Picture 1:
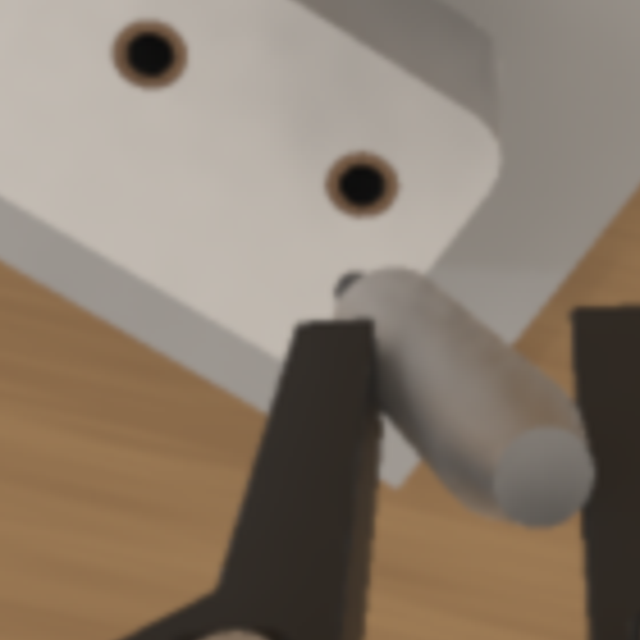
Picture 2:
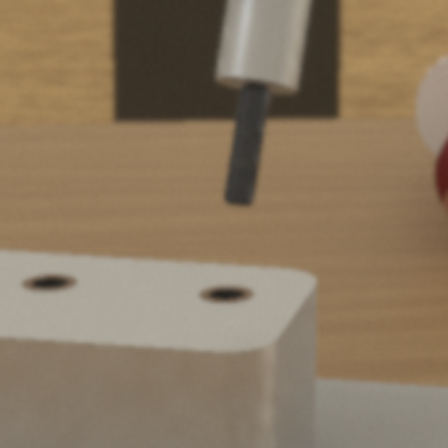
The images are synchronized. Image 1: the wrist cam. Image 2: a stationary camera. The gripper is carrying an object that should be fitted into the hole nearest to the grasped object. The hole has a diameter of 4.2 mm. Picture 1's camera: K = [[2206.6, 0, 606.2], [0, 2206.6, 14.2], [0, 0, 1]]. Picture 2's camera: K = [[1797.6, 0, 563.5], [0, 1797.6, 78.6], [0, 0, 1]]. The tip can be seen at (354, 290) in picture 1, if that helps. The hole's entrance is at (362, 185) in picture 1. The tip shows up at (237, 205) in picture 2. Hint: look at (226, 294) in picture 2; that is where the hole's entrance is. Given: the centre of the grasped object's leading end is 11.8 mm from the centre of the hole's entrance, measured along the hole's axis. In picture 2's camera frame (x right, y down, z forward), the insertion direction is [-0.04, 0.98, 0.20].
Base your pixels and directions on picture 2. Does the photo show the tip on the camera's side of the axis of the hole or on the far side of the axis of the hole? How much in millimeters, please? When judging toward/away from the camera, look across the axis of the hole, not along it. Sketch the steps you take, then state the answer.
Picture 2: tip at (237, 205), hole at (226, 294)
Picture 1: tip at (354, 290), hole at (362, 185)
Let g be the gap along the axis, d the offset away from picture 2's camera, and s the offset to the right in picture 2
s ≈ 1.3 mm
In picture 2 it looks 10.0 mm out along the axis: 0.95 g + 0.32 d = 10.0
In picture 1 it looks 8.6 mm out along the axis: 0.44 g - 0.88 d + 0.19 s = 8.6
Solving: g = 11.7 mm, d = -3.6 mm
Answer: 3.6 mm to the camera's side
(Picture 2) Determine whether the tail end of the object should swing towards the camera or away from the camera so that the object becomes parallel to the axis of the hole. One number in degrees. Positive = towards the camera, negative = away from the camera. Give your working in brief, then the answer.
If it were straight, the object would be seen about 74° from end-on
It's seen about 95° from end-on
Its tail end leans 95 - 74 = 21° away from the camera, so its tip points towards the camera
Answer: +21
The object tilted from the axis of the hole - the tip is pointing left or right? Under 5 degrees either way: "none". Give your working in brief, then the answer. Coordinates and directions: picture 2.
Tip at (237, 205)
20 mm back along its center line: (264, 34)
If it were straight, that would be at (238, 32)
The difference has a component of 27.0 px right
At about 8.93 px/mm, that's 27.0 / 8.93 = 3.0 mm
Its tail end leans asin(3.0 / 20) = 9° that way, so its tip points left
Answer: left
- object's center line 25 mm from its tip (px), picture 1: (424, 360)
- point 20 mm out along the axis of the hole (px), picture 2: (226, 128)
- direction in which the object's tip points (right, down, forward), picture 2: [-0.12, 0.98, -0.18]
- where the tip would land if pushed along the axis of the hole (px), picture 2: (237, 304)
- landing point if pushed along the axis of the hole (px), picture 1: (362, 225)
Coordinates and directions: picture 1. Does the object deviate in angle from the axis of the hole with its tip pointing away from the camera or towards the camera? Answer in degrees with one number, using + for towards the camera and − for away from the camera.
-19
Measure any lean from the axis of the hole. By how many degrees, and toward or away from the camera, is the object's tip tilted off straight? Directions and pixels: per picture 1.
19 degrees, away from the camera.
